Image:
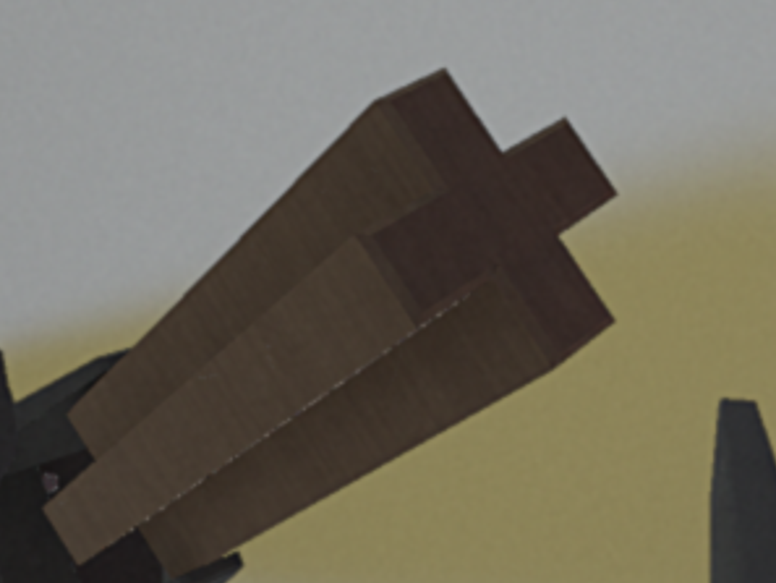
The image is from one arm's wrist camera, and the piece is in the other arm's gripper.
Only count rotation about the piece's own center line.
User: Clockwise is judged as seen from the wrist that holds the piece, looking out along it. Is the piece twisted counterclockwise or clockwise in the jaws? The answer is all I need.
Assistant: clockwise
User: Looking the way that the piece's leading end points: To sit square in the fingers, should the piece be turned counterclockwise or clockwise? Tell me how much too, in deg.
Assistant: counterclockwise, 12°
